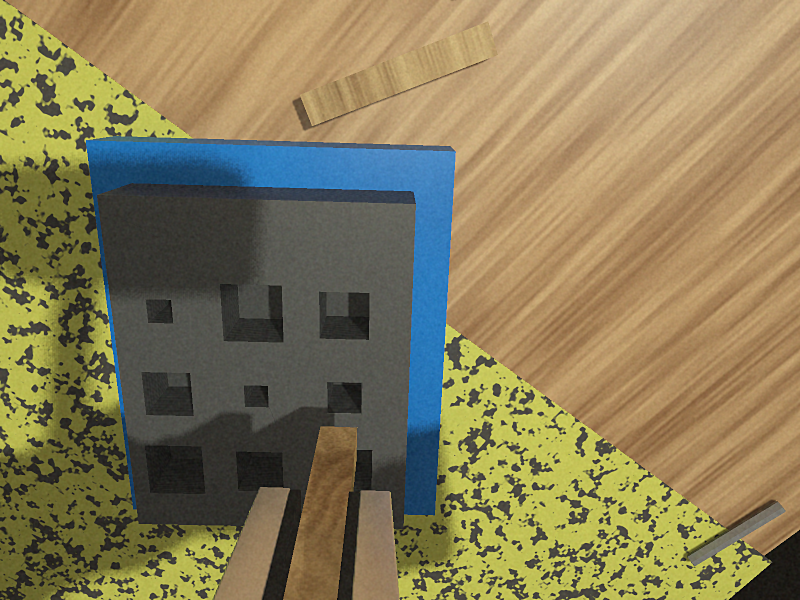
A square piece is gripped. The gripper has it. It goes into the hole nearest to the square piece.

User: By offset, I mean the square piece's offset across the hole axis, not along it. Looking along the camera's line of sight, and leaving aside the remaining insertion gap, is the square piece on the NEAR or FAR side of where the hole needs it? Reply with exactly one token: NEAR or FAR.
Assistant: FAR

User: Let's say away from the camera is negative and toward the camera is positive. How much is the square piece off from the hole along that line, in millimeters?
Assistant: -3.0 mm
